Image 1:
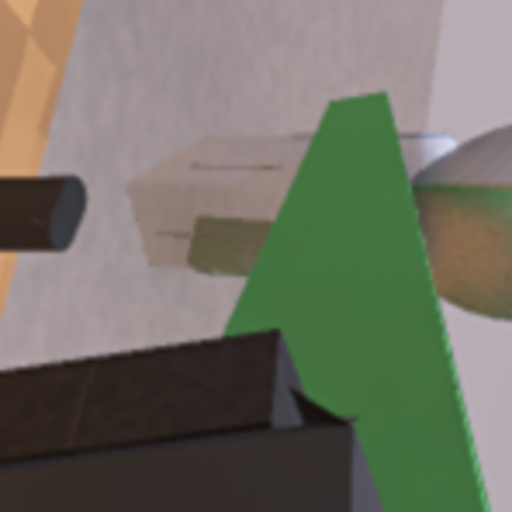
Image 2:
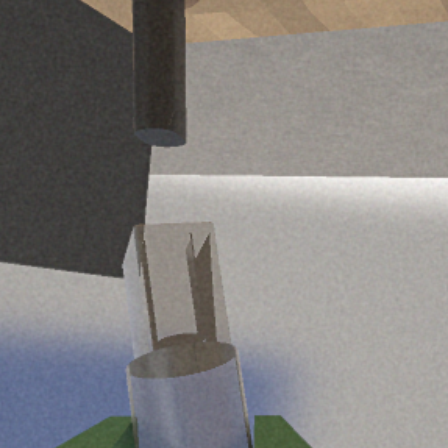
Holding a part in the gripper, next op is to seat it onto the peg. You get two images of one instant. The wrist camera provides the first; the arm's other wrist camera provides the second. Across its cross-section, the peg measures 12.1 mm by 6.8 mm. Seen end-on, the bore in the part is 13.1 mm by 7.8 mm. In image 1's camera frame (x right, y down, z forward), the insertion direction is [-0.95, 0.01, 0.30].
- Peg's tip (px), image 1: (69, 213)
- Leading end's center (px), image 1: (179, 199)
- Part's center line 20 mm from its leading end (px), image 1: (292, 205)
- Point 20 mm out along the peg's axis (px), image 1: (195, 211)
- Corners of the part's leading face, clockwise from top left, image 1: (123, 182), (208, 134), (230, 215), (148, 269)
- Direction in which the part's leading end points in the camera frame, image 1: [-0.83, -0.04, 0.56]
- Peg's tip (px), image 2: (160, 138)
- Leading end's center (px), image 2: (165, 244)
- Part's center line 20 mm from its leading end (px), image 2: (181, 360)
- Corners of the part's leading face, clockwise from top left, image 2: (133, 223), (214, 220), (192, 261), (121, 265)
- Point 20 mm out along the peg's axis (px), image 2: (162, 262)
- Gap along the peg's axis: 16.8 mm
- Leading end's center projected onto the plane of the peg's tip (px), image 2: (164, 141)
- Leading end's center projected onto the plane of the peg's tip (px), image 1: (74, 201)
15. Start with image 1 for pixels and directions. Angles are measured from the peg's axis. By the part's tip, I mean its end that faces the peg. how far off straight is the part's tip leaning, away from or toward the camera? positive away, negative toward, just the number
+16.4°
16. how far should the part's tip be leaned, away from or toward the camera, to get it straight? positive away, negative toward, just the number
-16.4°
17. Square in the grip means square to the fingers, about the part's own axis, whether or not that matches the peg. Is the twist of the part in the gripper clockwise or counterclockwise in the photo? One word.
clockwise
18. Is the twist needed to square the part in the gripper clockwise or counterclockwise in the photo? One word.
counterclockwise
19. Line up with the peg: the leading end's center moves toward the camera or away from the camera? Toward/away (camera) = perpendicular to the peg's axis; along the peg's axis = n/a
Toward
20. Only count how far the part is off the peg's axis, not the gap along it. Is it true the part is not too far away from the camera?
No
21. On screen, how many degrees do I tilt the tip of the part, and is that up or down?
2.6°, down
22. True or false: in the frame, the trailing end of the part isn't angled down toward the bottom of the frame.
False
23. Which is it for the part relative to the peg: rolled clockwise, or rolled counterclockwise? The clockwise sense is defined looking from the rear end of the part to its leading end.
Clockwise
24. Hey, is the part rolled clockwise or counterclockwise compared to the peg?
Clockwise
